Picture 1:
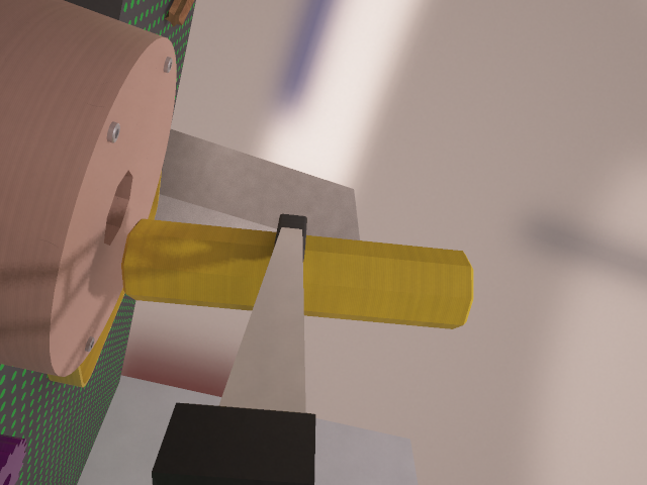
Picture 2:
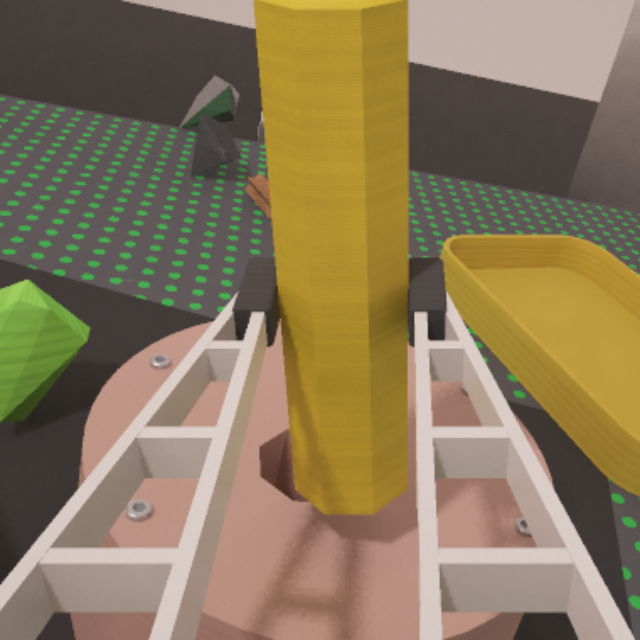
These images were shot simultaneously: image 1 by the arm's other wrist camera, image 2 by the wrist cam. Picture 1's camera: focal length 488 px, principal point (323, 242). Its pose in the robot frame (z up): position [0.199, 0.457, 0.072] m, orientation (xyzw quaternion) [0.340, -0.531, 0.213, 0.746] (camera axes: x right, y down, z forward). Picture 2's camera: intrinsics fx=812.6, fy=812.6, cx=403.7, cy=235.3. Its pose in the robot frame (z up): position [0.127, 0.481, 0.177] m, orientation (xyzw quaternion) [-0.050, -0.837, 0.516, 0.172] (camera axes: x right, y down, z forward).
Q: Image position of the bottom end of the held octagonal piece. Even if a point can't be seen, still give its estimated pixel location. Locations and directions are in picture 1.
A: (134, 259)
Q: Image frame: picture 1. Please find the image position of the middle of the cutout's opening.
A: (119, 208)
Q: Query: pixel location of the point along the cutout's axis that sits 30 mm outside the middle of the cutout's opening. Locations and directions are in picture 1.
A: (205, 233)
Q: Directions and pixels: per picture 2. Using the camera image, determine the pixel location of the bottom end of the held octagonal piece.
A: (352, 476)
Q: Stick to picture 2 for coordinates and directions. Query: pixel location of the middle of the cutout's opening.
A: (311, 464)
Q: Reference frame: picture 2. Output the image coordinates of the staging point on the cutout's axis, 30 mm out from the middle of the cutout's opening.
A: (335, 366)
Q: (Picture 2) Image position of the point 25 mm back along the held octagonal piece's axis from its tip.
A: (349, 389)
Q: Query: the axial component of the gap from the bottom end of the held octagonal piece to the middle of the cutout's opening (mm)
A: 11.0 mm
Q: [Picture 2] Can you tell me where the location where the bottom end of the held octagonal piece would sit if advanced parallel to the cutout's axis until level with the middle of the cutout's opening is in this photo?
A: (342, 511)
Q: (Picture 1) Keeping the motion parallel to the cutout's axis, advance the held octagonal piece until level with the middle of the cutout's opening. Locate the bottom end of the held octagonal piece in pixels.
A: (100, 250)
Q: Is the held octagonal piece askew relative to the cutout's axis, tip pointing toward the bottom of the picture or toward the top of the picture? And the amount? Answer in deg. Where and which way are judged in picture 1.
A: Down, 10 degrees
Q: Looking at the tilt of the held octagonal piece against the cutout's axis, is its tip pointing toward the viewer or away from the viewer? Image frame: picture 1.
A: Away
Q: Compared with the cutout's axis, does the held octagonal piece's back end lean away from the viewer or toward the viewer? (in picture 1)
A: Toward
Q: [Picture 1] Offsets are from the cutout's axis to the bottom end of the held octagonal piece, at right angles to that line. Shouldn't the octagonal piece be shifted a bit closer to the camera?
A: No
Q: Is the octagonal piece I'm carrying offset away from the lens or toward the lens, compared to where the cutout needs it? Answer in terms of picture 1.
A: It's offset toward the lens.
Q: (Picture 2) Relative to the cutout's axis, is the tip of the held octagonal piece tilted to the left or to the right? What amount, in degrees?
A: Right, 13 degrees
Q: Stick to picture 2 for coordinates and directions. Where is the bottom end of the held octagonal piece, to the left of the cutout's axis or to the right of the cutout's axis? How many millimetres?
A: Right, 10.3 mm
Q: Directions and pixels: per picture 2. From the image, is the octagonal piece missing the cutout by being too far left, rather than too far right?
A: No
